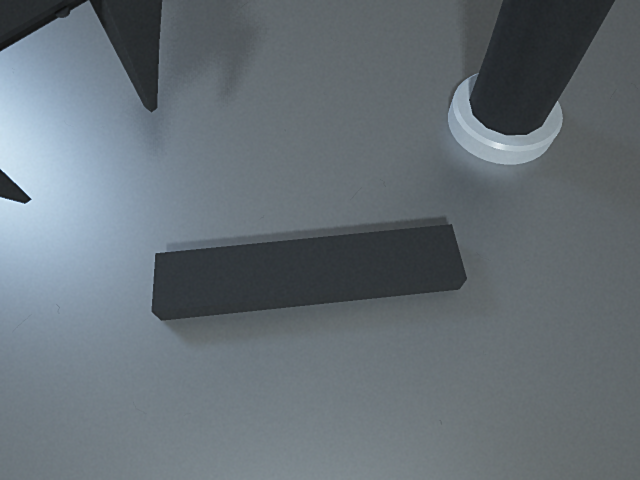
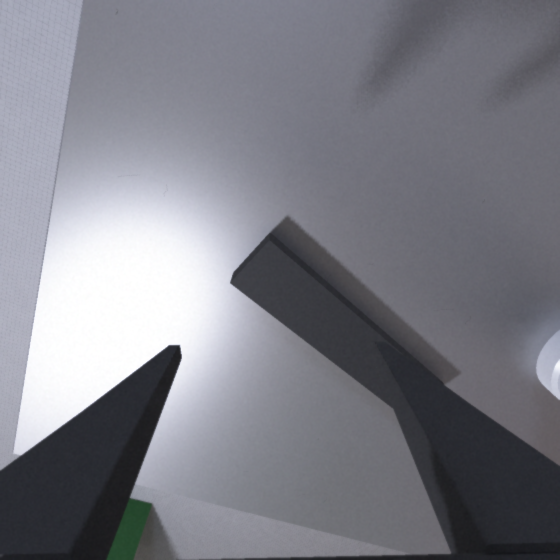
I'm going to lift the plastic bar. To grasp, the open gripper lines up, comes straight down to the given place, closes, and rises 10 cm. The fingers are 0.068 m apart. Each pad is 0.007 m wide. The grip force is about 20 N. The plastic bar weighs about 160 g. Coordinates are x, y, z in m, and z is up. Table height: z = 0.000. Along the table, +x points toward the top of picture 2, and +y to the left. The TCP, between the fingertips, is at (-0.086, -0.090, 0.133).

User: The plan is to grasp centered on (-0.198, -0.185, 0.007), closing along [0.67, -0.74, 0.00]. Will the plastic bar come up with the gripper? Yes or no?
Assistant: Yes
